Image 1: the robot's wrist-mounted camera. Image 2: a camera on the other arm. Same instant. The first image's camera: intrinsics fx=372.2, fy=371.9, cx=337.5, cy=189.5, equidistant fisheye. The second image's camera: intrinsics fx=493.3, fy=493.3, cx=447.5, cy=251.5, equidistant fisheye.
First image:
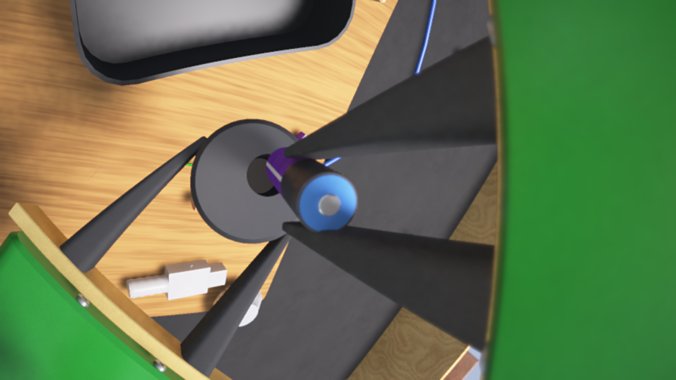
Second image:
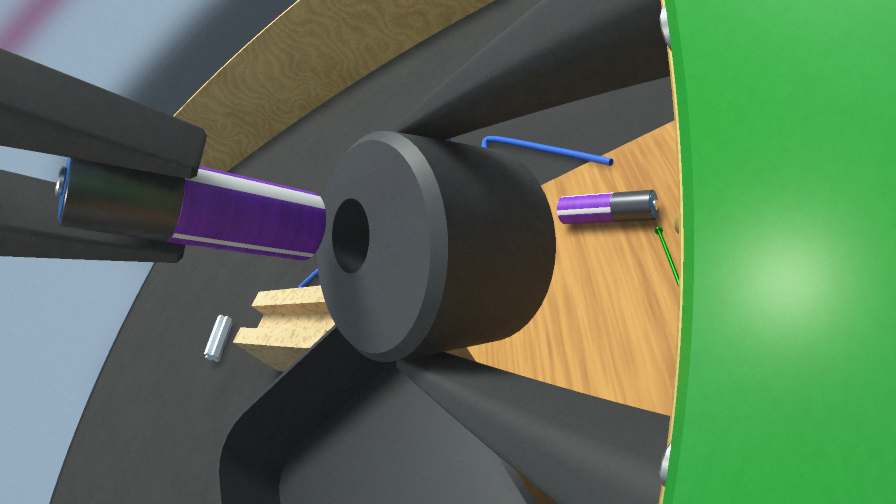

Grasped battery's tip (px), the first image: (286, 167)
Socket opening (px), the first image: (267, 175)
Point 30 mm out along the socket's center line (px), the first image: (281, 174)
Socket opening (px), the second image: (349, 235)
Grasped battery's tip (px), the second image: (307, 226)
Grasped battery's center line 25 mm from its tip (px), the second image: (196, 206)
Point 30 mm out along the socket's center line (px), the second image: (205, 236)
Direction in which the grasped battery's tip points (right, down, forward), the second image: [0.65, 0.12, 0.75]
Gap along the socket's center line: 6.8 mm
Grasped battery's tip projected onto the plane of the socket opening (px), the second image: (336, 226)
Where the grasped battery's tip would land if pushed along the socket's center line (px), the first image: (282, 167)
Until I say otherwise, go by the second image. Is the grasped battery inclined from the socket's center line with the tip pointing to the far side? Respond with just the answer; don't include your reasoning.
Yes
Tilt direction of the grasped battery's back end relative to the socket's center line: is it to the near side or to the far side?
Near side
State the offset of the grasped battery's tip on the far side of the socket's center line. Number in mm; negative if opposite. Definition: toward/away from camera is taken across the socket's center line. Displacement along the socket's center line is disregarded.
5.8
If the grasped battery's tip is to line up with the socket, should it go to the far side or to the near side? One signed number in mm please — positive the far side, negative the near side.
-5.8
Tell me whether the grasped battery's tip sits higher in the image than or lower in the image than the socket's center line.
Higher
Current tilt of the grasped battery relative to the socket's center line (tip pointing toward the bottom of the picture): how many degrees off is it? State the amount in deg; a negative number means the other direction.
8
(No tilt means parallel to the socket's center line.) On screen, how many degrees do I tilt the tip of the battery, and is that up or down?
8°, up
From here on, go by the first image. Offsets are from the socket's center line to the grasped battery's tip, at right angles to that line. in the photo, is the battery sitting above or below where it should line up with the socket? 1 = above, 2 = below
1
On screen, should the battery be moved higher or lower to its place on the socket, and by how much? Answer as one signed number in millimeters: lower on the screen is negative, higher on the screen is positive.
-2.7 mm
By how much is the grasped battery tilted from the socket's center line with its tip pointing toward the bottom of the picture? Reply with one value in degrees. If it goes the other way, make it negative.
-11
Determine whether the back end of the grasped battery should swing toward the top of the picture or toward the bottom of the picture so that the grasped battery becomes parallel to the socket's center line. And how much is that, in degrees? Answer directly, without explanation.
Up, 11°
